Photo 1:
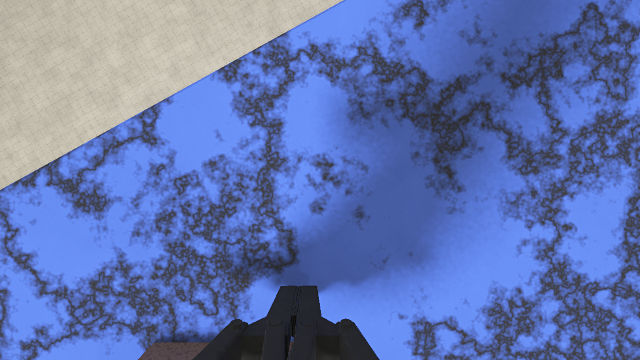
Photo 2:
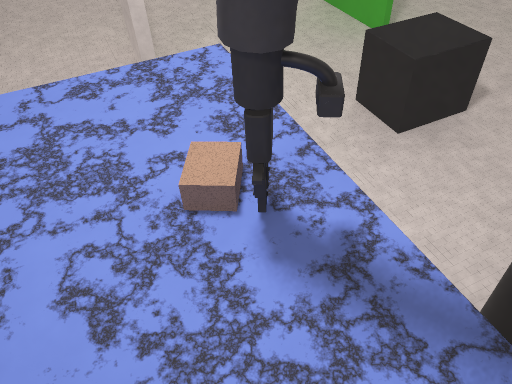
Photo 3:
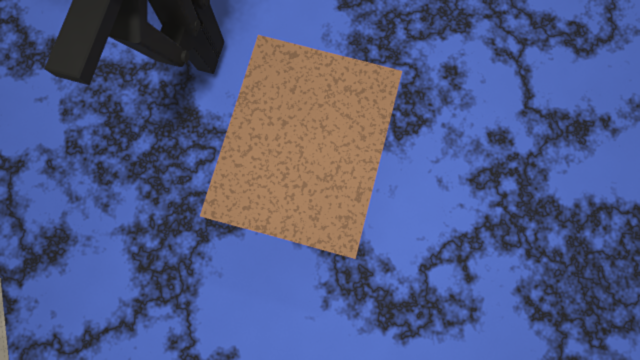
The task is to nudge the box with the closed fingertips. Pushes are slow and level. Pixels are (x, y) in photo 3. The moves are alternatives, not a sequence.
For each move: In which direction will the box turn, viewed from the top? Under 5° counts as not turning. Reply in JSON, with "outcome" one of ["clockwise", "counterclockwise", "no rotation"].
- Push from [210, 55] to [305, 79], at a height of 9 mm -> {"outcome": "clockwise"}
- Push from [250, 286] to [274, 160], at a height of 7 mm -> {"outcome": "clockwise"}
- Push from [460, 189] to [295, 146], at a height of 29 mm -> {"outcome": "no rotation"}
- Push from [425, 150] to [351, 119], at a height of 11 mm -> {"outcome": "counterclockwise"}
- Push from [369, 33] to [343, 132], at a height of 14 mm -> {"outcome": "clockwise"}
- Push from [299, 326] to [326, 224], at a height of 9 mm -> {"outcome": "counterclockwise"}
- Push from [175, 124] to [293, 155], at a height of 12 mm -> {"outcome": "no rotation"}
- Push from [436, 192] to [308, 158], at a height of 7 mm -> {"outcome": "no rotation"}
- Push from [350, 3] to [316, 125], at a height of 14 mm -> {"outcome": "no rotation"}
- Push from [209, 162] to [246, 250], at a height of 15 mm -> {"outcome": "counterclockwise"}
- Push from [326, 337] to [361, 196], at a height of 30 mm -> {"outcome": "counterclockwise"}
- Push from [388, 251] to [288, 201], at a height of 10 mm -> {"outcome": "clockwise"}
